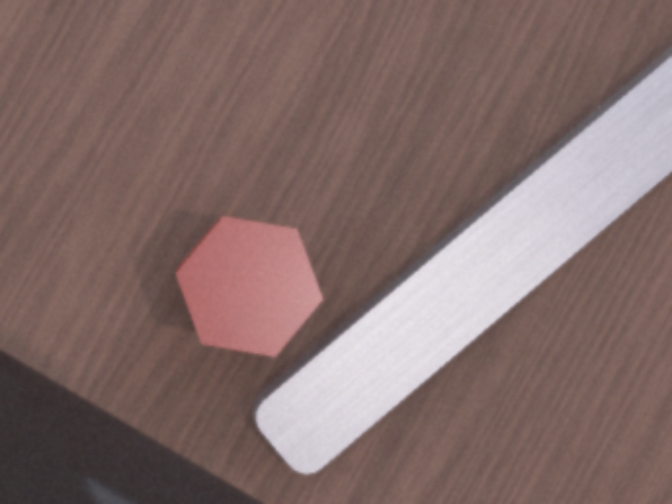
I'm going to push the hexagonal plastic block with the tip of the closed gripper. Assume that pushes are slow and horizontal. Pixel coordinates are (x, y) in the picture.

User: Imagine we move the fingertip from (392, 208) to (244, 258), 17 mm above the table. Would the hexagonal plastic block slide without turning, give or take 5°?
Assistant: No
